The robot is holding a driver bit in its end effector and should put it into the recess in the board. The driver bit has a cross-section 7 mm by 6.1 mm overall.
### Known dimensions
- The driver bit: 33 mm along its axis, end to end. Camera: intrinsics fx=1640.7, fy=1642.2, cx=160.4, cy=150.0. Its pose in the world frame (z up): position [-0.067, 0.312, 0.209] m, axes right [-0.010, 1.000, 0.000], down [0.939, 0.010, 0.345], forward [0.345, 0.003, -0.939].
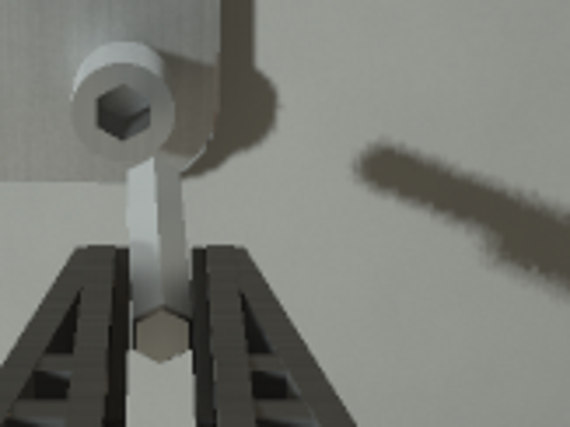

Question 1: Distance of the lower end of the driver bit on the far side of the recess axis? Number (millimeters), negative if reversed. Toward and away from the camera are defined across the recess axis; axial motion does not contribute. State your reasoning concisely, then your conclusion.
Leading end at (153, 182), recess at (123, 112)
Gap along the axis ≈ 16.6 mm
Pushed straight in, it lands at (154, 134)
Its miss has a component of 20.5 px away from the camera
Scale that way ≈ 7.54 px/mm
Offset = 20.5 / 7.54 = 2.7 mm
So: 2.7
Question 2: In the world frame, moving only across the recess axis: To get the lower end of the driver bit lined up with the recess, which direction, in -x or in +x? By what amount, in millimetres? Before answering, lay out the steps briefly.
Move right ≈ -4.0 mm, along [0.03, 1.00, 0.00]
Move away from the camera ≈ -2.7 mm, along [1.00, -0.03, 0.00]
x: -4.0 × 0.03 + -2.7 × 1.0 = -2.8 mm
So: -x, 2.8 mm
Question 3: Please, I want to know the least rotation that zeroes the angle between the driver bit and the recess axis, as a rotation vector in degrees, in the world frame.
[2, -6, 0]
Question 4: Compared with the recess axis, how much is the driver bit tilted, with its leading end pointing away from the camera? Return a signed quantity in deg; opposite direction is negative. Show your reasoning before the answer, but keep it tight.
If it were straight, the driver bit would be seen about 21° from end-on
It's seen about 27° from end-on
Its tail end leans 27 - 21 = 6° away from the camera, so its leading end points toward the camera
So: -6
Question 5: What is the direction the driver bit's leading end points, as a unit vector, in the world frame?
[-0.10, -0.03, -0.99]
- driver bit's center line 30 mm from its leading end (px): (161, 318)
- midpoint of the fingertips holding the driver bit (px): (160, 278)
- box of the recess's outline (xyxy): [96, 85, 149, 139]
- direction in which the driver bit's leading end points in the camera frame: [-0.03, -0.43, 0.90]
